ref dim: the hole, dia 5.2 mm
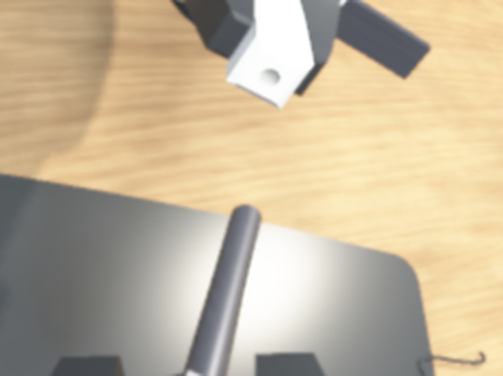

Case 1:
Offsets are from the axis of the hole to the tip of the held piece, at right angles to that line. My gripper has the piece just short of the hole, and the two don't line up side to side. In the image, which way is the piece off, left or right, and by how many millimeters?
Left, 5.1 mm

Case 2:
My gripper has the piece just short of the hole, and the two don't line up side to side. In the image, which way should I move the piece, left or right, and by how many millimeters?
Right, 5.1 mm

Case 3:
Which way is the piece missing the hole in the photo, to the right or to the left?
It's missing it to the left.

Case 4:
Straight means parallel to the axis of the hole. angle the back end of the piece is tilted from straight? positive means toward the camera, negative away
+8.4°

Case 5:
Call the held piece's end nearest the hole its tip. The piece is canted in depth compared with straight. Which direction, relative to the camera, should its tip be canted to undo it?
Toward the camera

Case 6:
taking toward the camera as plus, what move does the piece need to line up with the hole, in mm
-4.7 mm

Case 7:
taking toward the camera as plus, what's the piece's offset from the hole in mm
+4.7 mm

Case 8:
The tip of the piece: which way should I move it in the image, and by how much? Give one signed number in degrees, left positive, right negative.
7.6°
